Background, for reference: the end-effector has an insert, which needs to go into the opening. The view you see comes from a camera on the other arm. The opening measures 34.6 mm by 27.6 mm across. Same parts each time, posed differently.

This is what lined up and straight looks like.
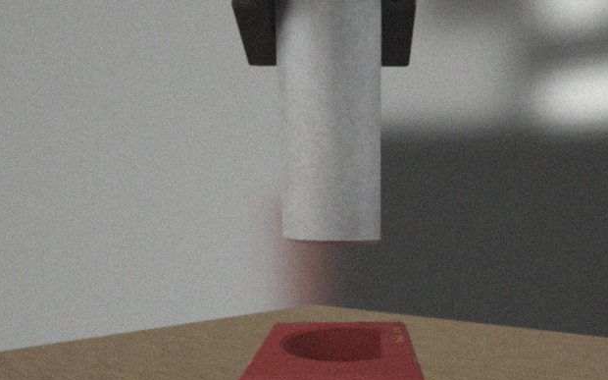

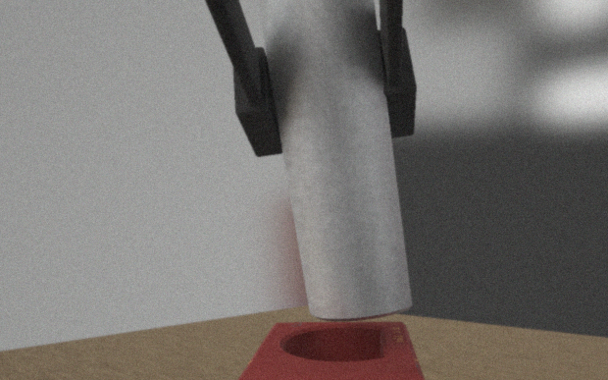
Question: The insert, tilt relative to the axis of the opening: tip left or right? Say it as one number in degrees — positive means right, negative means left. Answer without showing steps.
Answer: 8
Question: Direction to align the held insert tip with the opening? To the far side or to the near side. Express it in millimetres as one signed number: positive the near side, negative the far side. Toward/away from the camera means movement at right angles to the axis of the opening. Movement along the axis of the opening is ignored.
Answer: 1.9
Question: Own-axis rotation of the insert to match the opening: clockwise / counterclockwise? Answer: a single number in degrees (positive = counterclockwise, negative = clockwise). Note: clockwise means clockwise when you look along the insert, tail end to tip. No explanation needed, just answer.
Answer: -11
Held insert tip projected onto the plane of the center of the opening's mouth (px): (367, 338)

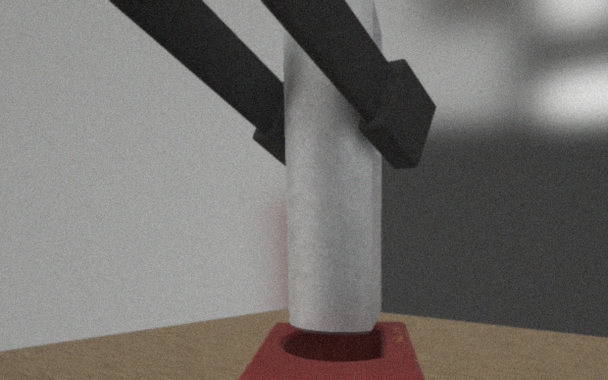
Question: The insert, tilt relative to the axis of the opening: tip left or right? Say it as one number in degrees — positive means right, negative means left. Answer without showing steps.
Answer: 0
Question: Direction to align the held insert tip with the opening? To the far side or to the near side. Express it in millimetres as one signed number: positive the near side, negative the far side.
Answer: 6.8
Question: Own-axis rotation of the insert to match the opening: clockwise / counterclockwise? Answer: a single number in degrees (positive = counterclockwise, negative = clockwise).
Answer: 7
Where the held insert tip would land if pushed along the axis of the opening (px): (345, 333)

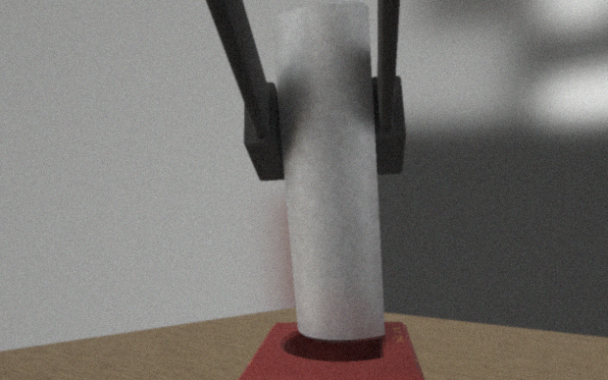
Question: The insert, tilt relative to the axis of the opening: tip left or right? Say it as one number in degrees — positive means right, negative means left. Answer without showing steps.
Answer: 3
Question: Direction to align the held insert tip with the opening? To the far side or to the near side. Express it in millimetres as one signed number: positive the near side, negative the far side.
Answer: 10.7
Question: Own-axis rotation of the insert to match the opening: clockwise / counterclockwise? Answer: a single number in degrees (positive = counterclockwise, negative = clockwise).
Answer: 0
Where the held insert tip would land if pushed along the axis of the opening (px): (352, 330)

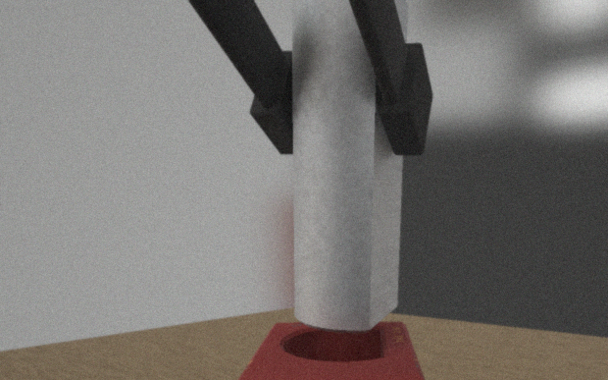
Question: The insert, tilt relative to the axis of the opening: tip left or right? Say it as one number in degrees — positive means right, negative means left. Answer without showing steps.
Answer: -1
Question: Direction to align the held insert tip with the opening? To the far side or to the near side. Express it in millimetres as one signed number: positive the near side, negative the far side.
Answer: 1.4
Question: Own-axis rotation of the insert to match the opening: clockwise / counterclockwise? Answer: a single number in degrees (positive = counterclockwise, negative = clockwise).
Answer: 19
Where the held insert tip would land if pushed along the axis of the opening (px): (353, 338)

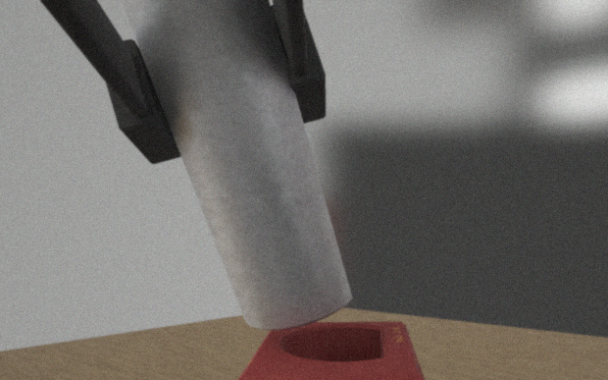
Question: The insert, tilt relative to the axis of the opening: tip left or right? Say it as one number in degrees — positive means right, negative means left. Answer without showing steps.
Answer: 15
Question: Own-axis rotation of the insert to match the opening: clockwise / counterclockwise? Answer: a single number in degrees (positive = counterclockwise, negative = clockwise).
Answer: -27
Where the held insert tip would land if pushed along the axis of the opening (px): (304, 341)

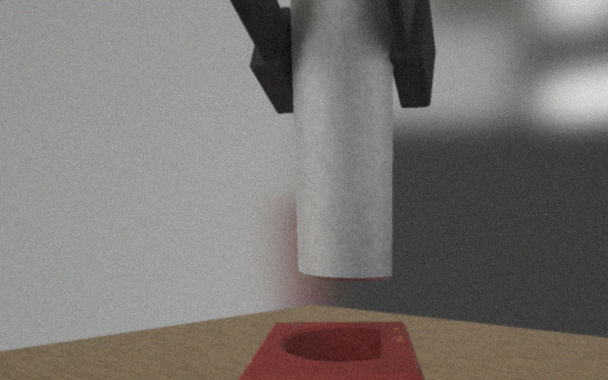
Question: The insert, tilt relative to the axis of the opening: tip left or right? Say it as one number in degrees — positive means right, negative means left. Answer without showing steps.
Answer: 0
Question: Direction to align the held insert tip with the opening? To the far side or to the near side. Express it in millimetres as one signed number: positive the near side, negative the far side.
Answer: 5.4
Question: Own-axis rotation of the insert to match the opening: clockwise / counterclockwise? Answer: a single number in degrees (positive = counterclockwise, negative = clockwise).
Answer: 0
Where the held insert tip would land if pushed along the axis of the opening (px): (356, 334)

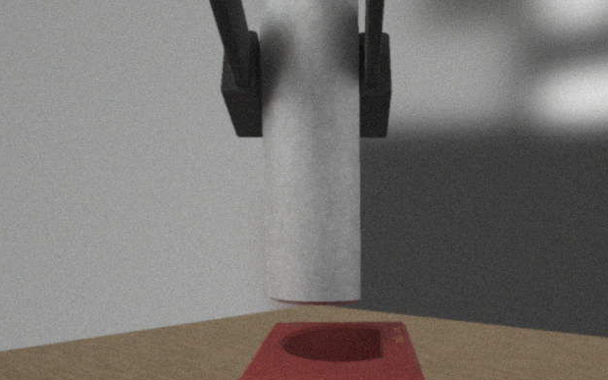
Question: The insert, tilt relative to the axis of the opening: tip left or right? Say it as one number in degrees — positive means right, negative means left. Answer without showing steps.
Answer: 0
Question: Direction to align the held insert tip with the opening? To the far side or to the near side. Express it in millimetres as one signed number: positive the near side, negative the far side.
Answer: 3.2
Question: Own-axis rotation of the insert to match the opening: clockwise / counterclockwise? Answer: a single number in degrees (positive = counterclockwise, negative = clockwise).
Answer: -1
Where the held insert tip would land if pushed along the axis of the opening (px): (327, 337)
